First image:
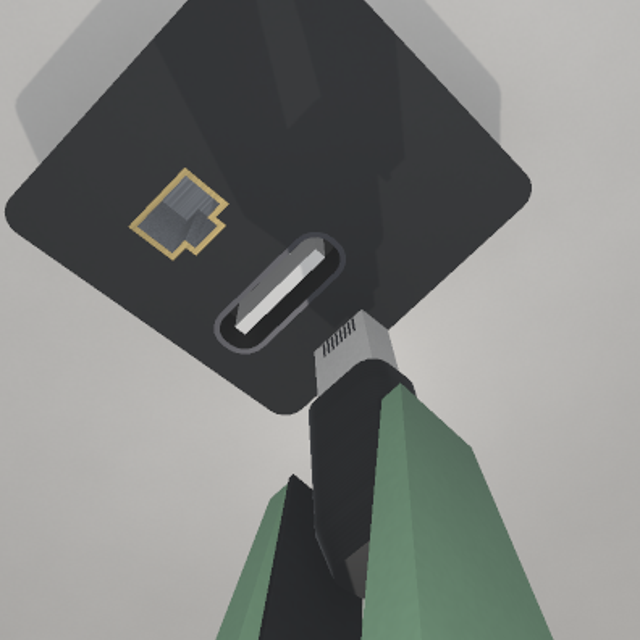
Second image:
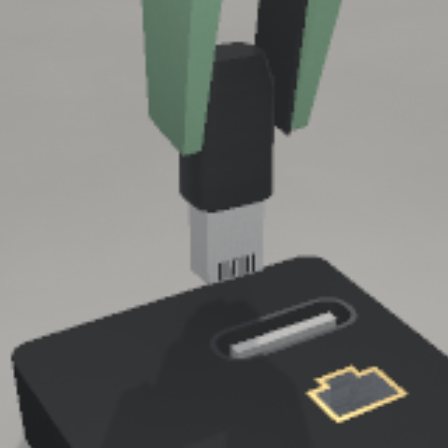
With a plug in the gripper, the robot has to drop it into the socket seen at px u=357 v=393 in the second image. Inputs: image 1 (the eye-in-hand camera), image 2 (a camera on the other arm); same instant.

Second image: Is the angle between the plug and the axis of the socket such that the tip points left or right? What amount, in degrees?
0°
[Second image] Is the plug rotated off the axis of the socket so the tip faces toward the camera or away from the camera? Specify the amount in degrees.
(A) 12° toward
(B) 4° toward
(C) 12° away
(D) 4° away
B
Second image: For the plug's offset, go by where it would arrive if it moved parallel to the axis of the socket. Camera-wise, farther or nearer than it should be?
Farther
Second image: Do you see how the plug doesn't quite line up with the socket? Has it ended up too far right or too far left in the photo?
It's ended up too far left.
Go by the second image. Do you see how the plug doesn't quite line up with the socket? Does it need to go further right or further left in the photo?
It needs to go further right.
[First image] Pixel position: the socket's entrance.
(178, 215)
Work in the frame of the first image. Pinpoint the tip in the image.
(351, 340)
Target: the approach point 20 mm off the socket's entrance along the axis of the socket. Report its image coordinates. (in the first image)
(152, 268)
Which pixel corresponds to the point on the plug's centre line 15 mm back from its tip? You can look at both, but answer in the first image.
(361, 399)
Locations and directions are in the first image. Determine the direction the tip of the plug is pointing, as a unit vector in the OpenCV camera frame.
[-0.15, -0.40, 0.91]
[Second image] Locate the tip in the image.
(227, 271)
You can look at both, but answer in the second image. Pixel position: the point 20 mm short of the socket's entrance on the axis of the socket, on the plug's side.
(363, 292)
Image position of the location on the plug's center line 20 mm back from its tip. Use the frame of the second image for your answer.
(226, 169)
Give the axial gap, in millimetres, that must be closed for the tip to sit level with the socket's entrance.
6.7 mm
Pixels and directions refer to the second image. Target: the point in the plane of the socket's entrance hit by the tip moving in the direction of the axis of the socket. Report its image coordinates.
(227, 301)
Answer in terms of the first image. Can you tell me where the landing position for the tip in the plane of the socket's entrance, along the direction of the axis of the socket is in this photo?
(347, 319)
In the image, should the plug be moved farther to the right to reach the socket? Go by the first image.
No
